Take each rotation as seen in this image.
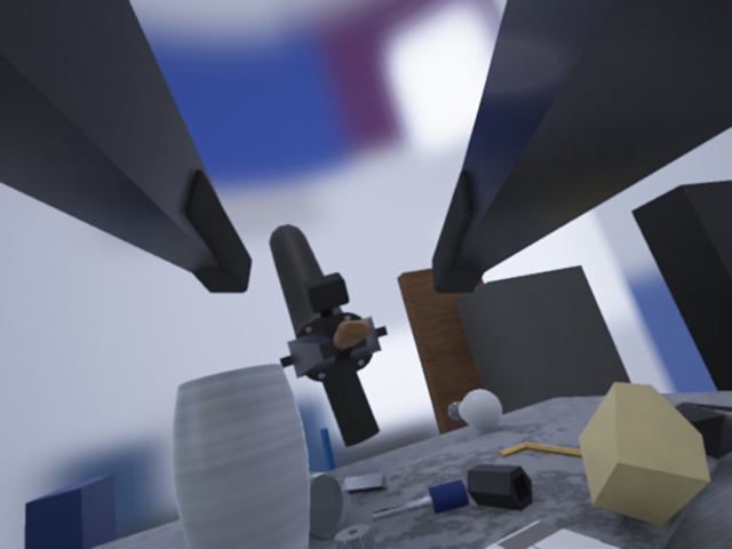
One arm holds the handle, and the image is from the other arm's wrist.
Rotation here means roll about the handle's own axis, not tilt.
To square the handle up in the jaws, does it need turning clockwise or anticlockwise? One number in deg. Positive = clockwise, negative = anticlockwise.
-16
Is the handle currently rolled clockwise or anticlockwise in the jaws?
clockwise
